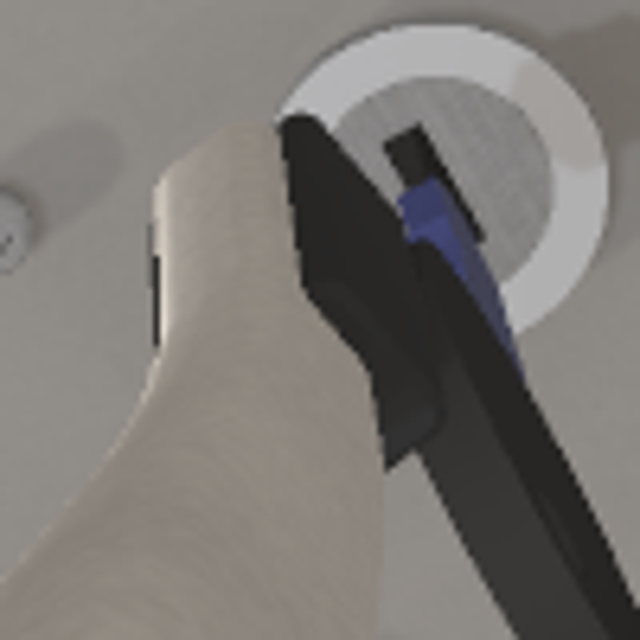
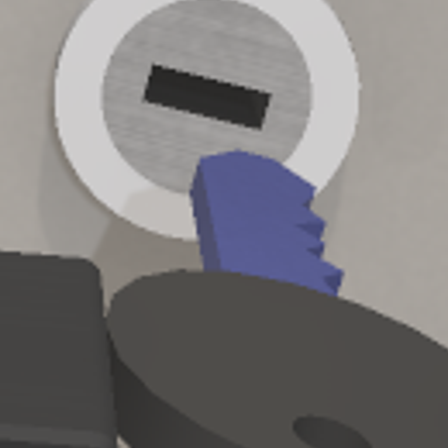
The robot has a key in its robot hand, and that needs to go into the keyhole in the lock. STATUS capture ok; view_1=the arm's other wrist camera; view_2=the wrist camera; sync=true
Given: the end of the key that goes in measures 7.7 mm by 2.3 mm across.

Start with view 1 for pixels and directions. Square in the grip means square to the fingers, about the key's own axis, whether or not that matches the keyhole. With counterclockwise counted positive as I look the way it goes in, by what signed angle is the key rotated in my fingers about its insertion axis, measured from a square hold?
-10°
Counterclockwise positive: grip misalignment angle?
-10°
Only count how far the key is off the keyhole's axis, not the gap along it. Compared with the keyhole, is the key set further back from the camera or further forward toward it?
Further forward
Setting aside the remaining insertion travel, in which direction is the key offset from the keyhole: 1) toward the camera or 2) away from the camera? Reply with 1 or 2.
1
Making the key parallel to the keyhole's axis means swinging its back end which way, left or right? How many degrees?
0 degrees
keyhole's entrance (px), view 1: (433, 191)
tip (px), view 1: (440, 220)
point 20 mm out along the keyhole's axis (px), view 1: (470, 334)
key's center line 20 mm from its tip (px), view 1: (482, 378)
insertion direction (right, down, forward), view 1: [0.02, -0.19, 0.98]
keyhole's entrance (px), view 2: (206, 97)
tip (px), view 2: (251, 171)
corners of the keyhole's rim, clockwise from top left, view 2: (152, 63), (271, 93), (260, 130), (141, 100)
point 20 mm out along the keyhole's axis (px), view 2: (234, 221)
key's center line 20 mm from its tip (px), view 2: (285, 312)
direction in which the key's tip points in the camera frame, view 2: [0.02, -0.19, 0.98]
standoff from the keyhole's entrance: 9.9 mm
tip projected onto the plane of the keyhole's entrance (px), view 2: (236, 112)
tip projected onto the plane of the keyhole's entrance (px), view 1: (423, 155)
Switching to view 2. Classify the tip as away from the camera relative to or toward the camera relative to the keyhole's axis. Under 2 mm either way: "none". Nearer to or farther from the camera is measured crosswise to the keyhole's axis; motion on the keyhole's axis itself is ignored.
none
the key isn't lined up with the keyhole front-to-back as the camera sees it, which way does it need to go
forward, toward the camera
